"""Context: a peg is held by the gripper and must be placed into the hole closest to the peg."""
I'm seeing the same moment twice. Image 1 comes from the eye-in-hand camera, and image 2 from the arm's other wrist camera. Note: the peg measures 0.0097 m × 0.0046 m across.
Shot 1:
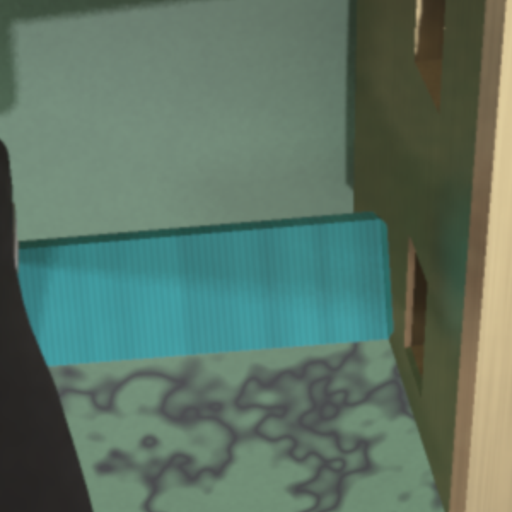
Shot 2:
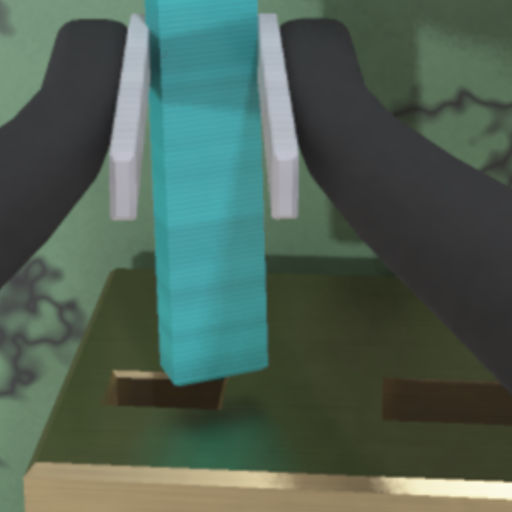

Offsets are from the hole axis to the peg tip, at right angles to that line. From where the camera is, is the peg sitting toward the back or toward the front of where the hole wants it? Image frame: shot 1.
front

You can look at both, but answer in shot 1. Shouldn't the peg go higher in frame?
No

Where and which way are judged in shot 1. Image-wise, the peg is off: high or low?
High

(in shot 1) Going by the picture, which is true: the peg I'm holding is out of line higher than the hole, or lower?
higher

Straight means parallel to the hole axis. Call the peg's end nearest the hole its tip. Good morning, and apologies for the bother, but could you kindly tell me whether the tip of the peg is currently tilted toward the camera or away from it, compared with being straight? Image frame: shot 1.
Toward
